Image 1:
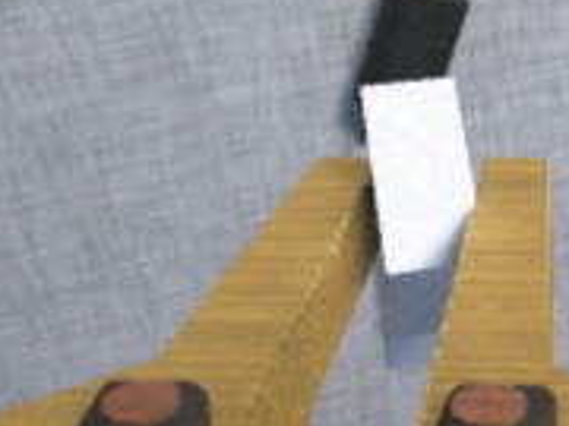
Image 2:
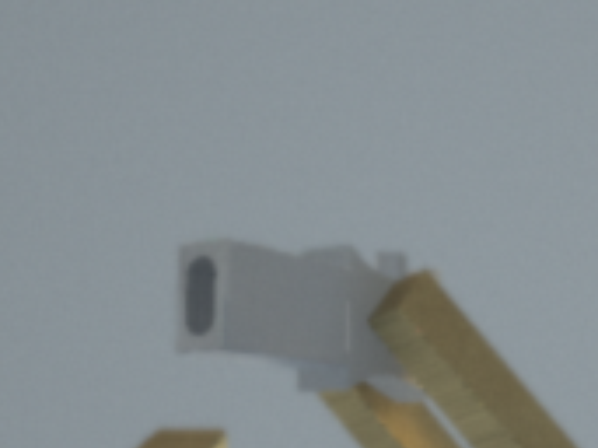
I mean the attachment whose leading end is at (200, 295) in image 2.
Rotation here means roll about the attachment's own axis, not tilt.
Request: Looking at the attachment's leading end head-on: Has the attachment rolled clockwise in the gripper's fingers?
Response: yes

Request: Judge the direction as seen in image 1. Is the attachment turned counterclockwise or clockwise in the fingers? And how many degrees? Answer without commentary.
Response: 12° counterclockwise

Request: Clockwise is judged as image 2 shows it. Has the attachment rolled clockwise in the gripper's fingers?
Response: yes
